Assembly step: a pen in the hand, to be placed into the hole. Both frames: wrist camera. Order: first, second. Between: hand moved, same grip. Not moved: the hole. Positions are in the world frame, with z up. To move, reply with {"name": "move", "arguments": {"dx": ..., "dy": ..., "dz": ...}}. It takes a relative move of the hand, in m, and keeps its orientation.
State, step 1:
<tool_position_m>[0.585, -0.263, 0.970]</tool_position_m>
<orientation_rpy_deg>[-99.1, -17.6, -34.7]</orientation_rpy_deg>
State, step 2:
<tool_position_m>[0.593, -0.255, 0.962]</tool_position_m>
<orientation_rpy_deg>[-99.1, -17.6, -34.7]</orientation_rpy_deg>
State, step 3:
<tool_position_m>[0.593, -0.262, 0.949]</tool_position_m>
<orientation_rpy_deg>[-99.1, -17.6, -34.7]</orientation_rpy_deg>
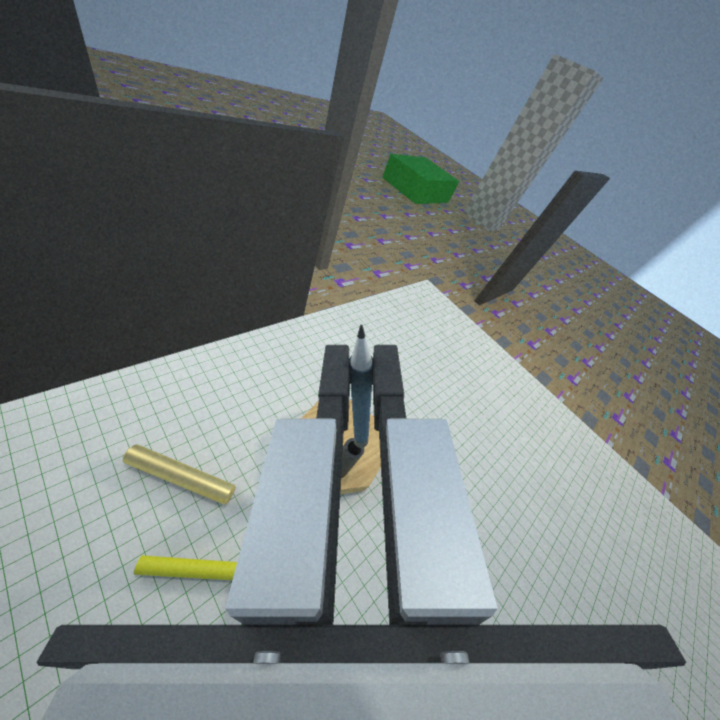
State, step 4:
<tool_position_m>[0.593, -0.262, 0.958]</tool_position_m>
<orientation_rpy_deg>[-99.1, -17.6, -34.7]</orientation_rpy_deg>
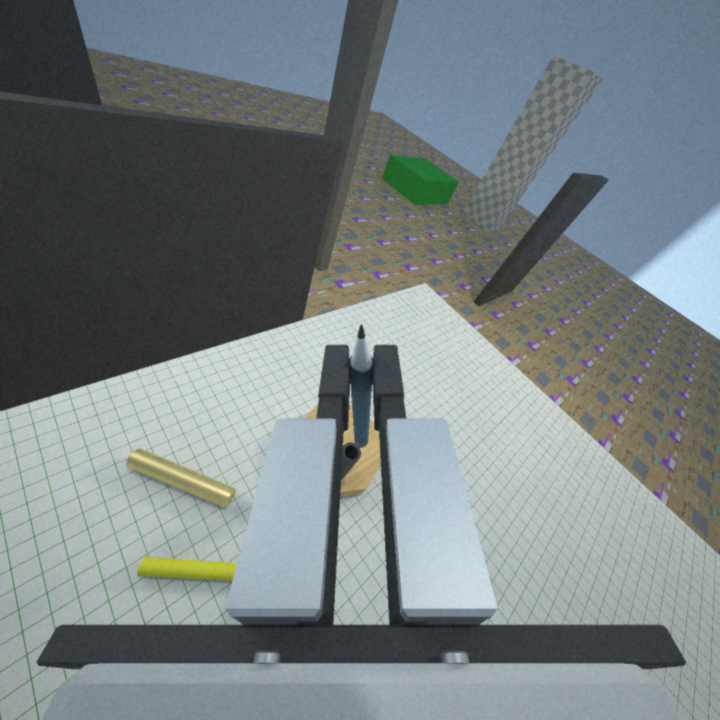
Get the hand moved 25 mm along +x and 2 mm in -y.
{"name": "move", "arguments": {"dx": 0.025, "dy": -0.002, "dz": 0.000}}
